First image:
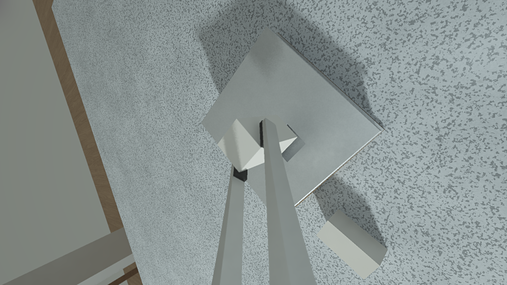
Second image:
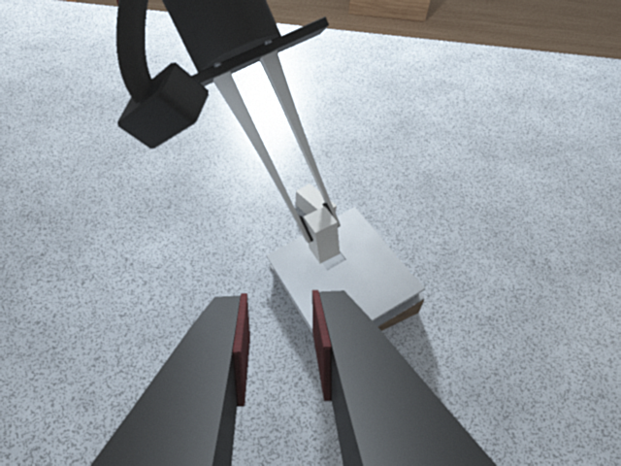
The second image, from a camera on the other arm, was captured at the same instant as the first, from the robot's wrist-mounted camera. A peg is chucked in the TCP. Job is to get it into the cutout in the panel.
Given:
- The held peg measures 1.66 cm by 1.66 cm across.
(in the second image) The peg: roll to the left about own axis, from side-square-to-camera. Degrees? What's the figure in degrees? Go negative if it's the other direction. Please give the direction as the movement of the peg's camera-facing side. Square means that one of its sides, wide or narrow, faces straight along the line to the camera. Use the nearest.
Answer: -23.2
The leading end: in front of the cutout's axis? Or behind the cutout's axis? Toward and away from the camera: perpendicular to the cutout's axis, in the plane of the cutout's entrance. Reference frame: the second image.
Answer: in front
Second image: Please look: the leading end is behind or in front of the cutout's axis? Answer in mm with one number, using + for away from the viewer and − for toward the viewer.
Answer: -4.2
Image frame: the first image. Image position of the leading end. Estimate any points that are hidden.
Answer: (277, 136)
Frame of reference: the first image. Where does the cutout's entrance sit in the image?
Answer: (287, 143)
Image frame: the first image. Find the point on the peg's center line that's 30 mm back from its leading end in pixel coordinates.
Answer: (246, 144)
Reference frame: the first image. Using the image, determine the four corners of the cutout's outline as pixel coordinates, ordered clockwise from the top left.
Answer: (286, 123), (305, 143), (287, 162), (269, 142)
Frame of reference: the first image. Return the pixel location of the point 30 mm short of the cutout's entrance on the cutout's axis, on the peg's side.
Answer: (262, 148)
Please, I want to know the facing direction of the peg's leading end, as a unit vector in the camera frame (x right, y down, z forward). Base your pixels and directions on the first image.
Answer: [0.56, -0.14, 0.82]
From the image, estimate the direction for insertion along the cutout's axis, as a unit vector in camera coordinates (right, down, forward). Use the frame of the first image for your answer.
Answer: [0.54, -0.09, 0.84]
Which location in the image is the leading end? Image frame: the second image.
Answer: (324, 250)
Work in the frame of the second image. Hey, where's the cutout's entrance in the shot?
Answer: (331, 257)
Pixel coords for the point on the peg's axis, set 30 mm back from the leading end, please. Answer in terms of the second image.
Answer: (321, 225)
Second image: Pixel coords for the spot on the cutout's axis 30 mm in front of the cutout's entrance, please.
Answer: (326, 234)
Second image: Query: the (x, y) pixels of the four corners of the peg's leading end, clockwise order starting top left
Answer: (309, 248), (328, 238), (340, 253), (319, 263)
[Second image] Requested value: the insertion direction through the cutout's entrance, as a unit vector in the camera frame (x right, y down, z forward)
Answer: [0.15, 0.56, 0.81]
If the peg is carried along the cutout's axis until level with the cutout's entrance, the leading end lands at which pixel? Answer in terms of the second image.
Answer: (326, 262)
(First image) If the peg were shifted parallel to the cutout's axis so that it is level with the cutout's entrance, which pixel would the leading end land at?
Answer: (289, 134)
